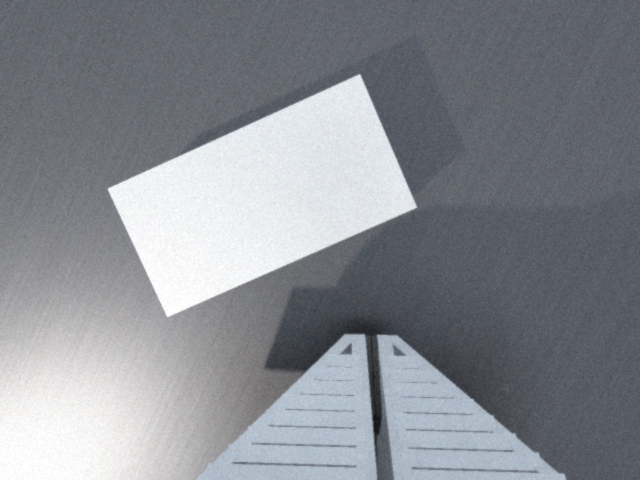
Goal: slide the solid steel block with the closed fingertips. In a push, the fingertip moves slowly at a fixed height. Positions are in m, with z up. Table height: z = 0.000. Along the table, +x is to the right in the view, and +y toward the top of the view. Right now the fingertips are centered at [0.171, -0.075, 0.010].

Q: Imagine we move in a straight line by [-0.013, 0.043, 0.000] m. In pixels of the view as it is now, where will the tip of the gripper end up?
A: [316, 160]

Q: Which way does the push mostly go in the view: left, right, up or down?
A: up

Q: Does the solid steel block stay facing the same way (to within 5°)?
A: No
